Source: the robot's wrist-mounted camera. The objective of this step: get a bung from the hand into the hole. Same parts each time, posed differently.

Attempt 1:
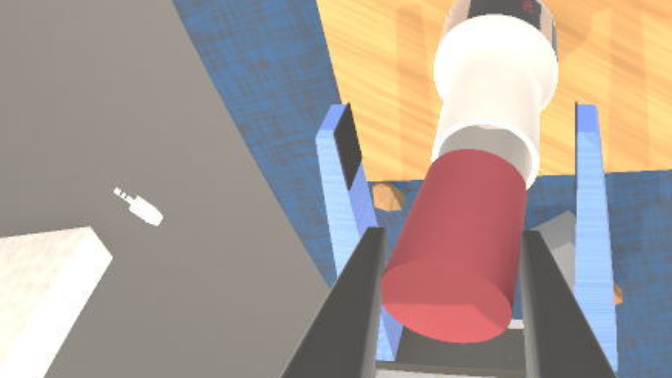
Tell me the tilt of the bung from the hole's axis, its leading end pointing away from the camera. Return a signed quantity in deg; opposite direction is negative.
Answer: -5
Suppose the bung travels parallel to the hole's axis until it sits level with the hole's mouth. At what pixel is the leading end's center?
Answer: (484, 126)
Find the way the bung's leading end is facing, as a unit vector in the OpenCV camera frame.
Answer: [0.20, -0.61, 0.77]
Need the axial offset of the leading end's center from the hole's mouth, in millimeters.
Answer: 27.3 mm

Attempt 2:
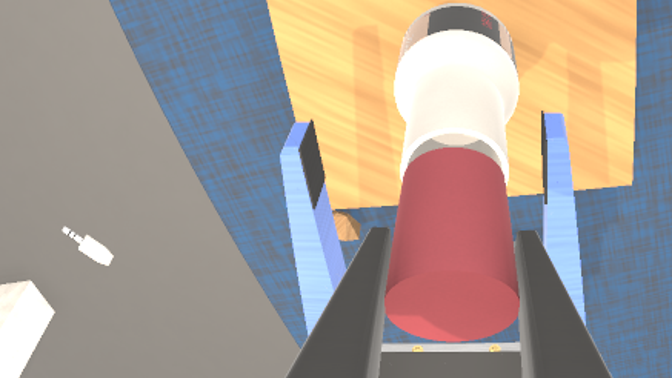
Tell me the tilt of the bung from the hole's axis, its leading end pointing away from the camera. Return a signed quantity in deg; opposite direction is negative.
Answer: -12
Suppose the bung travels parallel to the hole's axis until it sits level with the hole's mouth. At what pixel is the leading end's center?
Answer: (455, 133)
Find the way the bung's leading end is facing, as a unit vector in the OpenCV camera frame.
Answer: [0.00, -0.66, 0.75]
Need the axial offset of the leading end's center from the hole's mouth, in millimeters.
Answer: 24.1 mm

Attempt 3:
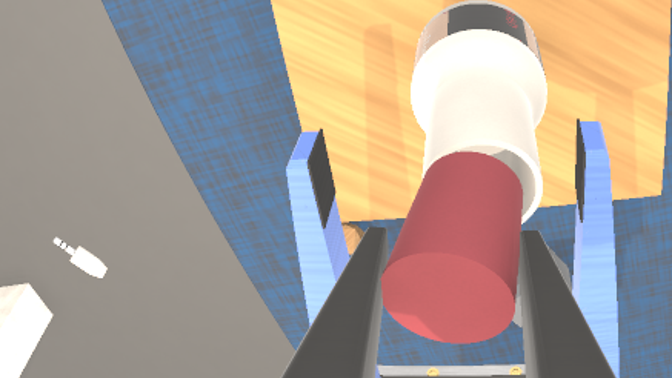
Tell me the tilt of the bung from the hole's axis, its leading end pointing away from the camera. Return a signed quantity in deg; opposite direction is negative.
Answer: -3
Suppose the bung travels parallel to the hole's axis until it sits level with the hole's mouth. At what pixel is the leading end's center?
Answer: (472, 182)
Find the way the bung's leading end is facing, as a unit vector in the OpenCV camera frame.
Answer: [0.16, -0.54, 0.83]
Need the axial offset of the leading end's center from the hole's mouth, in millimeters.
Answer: 4.3 mm

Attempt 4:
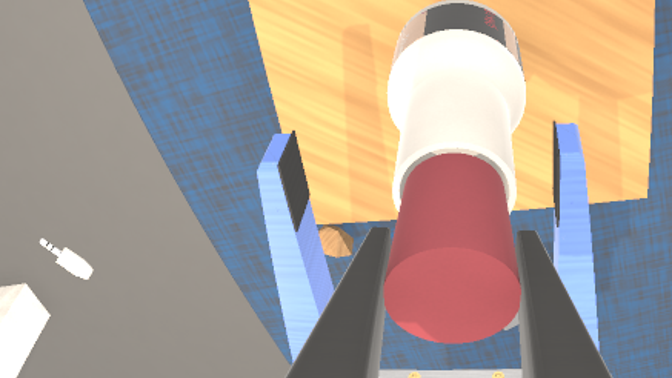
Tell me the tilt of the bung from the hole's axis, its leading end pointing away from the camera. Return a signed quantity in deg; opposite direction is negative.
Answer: 0
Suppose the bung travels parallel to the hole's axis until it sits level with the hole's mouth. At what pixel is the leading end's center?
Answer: (454, 193)
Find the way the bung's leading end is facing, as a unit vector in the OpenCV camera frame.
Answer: [0.00, -0.50, 0.87]
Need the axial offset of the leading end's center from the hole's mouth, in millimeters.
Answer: 0.4 mm

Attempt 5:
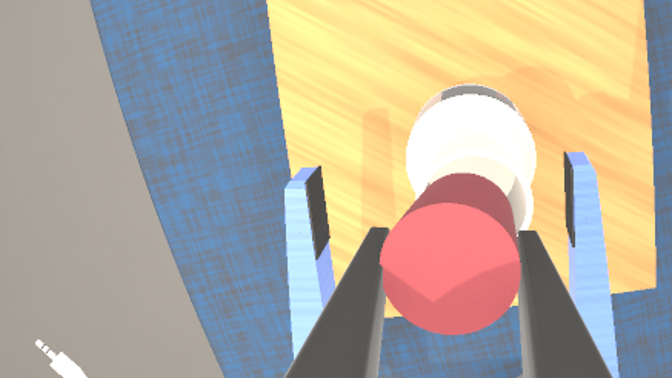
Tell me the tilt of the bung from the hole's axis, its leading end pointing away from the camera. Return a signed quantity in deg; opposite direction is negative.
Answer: 3
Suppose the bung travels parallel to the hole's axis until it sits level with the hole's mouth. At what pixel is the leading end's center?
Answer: (463, 212)
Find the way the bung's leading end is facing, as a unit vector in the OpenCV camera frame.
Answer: [0.08, -0.12, 0.99]
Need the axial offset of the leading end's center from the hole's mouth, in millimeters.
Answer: 6.7 mm

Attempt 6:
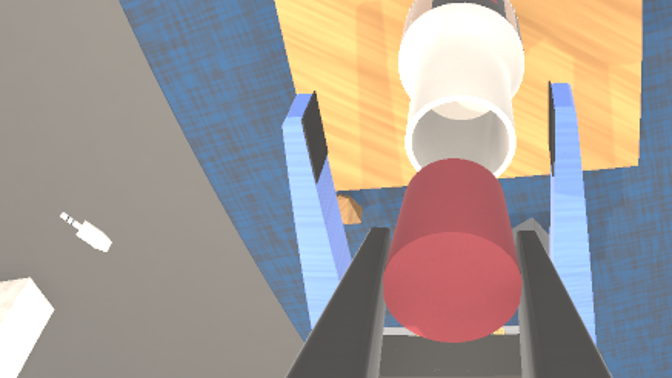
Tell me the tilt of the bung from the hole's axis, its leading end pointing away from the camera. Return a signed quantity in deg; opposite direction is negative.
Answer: 8
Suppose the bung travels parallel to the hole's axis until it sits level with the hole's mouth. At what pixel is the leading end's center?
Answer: (455, 149)
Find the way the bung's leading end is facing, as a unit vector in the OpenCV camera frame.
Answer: [0.00, -0.38, 0.93]
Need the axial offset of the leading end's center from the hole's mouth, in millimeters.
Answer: 25.4 mm

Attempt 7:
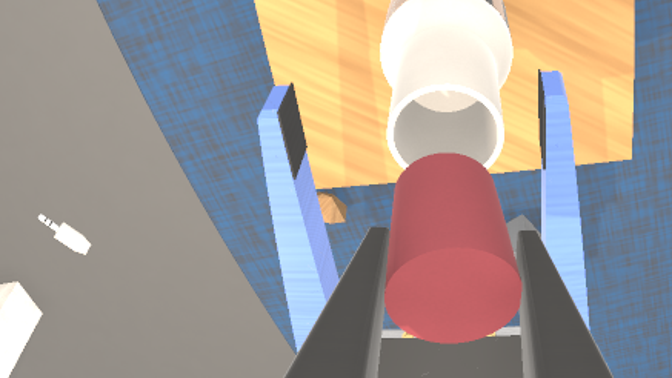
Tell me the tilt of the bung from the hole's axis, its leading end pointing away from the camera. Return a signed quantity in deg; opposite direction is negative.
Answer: 0
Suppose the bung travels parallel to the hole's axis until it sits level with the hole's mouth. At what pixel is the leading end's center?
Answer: (445, 158)
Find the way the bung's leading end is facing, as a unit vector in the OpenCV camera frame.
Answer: [-0.08, -0.50, 0.86]
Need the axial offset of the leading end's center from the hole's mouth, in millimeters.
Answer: 16.7 mm

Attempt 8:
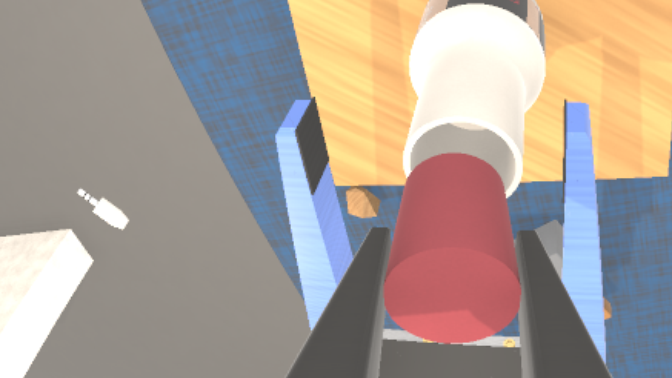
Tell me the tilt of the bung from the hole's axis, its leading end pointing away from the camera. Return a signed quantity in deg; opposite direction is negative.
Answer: 4
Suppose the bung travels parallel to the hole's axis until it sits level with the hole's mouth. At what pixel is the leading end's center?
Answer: (457, 172)
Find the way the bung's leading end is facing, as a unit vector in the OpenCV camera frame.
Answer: [0.00, -0.50, 0.87]
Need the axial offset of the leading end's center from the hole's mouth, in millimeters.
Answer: 9.3 mm
